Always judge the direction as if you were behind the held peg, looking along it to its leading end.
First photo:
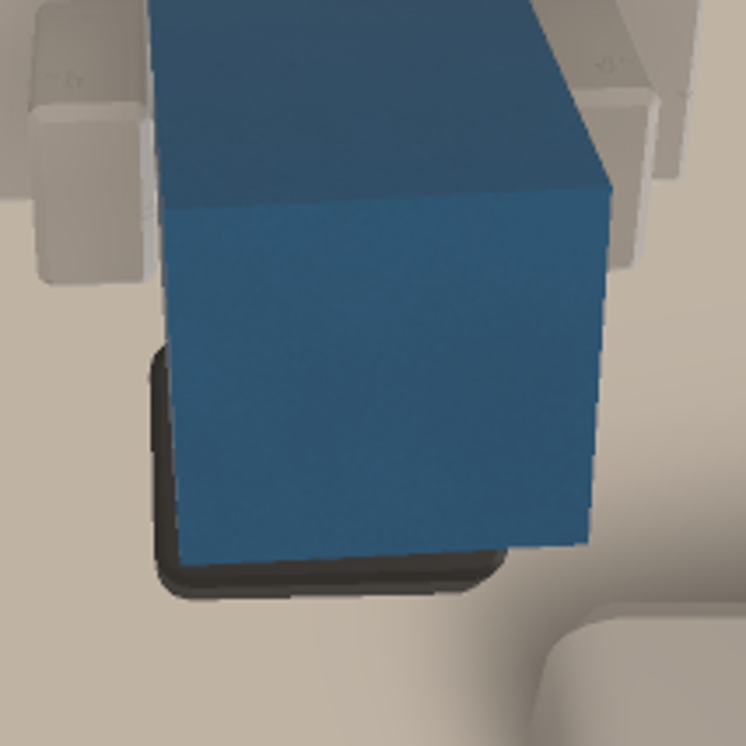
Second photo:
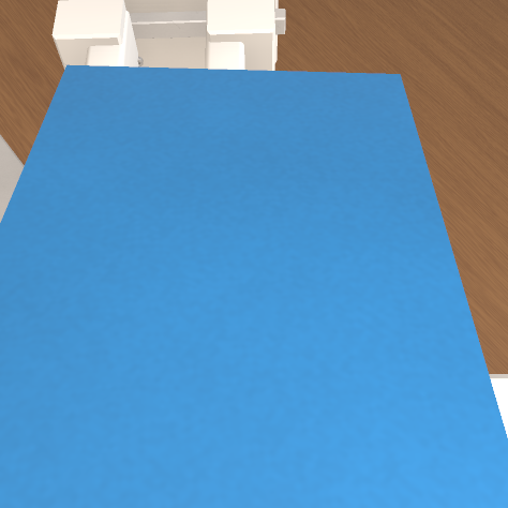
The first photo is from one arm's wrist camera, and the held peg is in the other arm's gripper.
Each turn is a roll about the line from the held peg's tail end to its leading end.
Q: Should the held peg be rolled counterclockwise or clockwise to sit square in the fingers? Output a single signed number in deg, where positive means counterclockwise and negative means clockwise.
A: 1.0
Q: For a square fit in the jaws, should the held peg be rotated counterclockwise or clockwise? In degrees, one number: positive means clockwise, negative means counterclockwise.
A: -1.0
